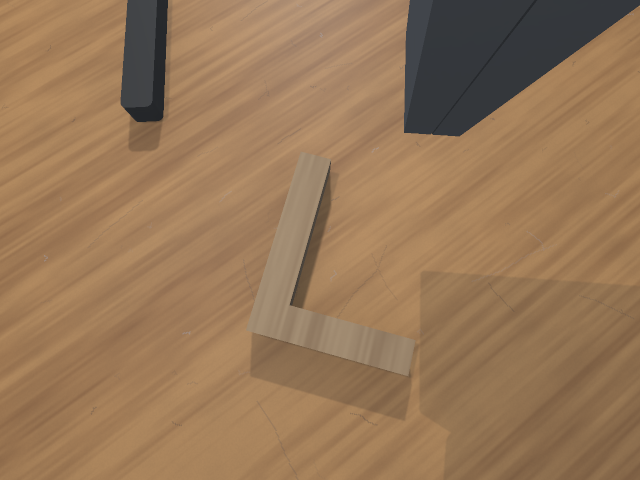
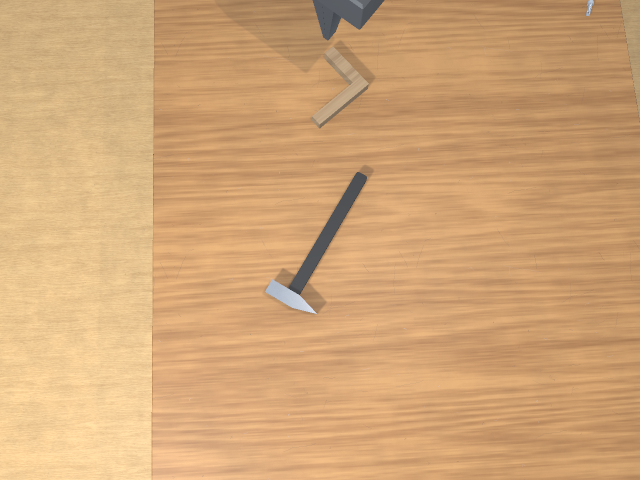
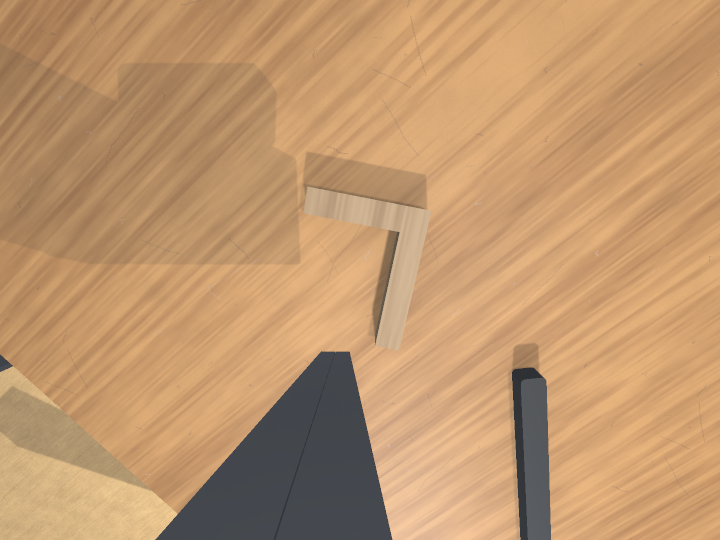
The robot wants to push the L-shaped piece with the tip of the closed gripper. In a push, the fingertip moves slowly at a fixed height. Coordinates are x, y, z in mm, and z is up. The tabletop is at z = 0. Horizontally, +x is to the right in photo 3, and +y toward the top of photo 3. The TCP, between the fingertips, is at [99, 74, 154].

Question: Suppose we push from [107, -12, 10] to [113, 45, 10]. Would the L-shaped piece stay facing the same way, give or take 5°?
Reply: Yes.
